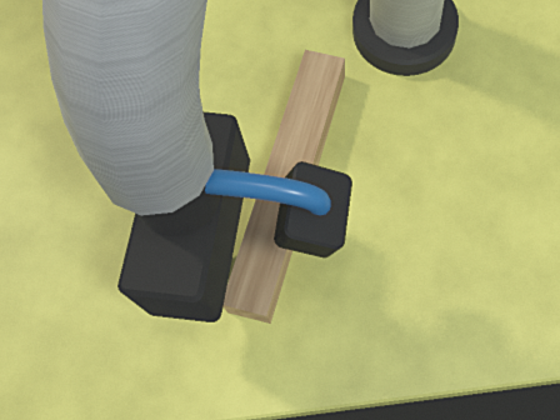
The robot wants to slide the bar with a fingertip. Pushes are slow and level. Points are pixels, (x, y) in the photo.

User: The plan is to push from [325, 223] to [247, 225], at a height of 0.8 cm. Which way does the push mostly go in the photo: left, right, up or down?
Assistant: left

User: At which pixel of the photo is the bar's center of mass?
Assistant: [288, 180]

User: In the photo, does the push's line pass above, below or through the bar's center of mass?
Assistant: Below it

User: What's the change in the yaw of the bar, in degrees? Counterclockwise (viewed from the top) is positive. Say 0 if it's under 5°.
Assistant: -24
